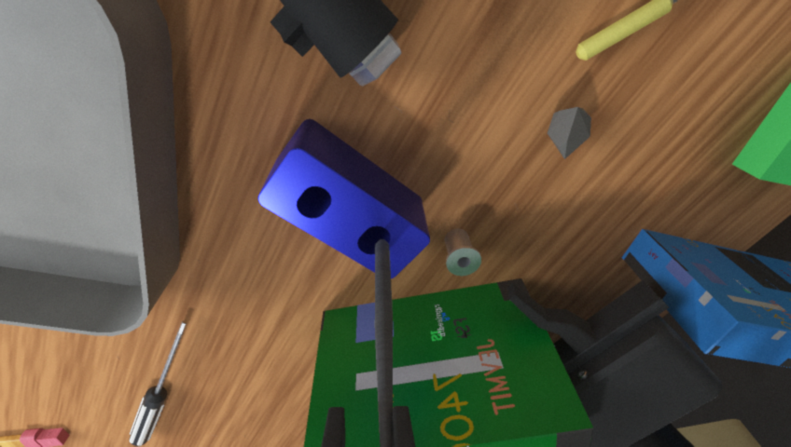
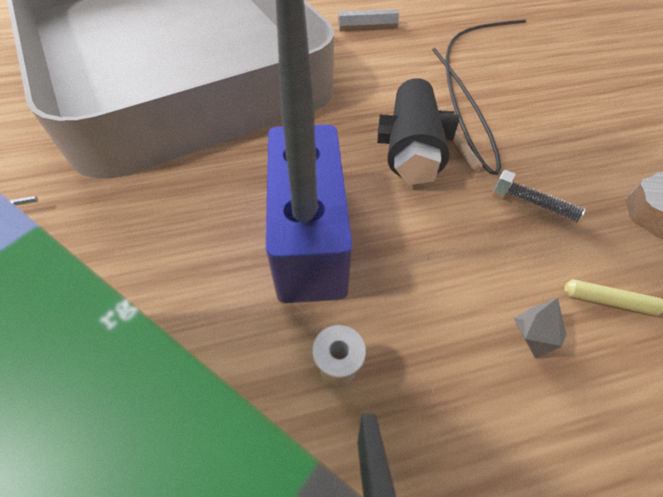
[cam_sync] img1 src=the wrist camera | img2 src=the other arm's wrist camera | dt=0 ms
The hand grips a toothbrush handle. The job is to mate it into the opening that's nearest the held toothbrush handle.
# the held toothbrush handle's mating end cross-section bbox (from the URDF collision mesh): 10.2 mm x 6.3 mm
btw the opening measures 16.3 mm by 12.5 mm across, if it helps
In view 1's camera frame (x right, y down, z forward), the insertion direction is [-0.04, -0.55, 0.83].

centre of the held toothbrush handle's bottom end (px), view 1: [382, 244]
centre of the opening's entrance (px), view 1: [373, 240]
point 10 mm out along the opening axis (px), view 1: [374, 253]
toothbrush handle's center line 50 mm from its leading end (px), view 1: [383, 326]
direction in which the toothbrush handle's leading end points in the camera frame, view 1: [-0.03, -0.54, 0.84]
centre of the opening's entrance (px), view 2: [304, 209]
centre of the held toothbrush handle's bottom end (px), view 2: [305, 217]
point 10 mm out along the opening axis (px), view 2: [302, 192]
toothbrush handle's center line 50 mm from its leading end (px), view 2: [297, 103]
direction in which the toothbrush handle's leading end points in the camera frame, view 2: [0.00, 0.59, 0.81]
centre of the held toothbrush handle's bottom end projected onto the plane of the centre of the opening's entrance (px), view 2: [305, 218]
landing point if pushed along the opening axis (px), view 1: [382, 244]

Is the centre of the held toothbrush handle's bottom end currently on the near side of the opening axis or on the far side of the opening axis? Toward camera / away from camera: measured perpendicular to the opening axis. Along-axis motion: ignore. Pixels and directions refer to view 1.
far side

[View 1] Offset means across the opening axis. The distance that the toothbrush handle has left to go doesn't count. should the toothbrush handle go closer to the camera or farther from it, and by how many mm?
closer to the camera, 2 mm

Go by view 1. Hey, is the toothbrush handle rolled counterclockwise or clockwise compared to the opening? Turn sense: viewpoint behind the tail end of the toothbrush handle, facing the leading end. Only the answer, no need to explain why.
counterclockwise

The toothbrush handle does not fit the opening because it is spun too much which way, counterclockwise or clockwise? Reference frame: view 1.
counterclockwise

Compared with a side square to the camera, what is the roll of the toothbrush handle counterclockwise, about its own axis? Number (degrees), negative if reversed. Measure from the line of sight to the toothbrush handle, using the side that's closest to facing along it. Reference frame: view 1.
-2.3

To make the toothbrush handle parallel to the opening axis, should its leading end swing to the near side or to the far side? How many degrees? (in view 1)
near side, 0.4 degrees

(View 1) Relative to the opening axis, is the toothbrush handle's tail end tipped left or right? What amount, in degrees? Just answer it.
left, 0.5 degrees

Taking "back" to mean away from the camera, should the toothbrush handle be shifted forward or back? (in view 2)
back

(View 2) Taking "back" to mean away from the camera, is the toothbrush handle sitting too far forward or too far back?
too far forward

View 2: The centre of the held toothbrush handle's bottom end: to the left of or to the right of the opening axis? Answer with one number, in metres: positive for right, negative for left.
0.000

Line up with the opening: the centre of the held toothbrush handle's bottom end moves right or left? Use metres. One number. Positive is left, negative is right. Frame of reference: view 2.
0.000
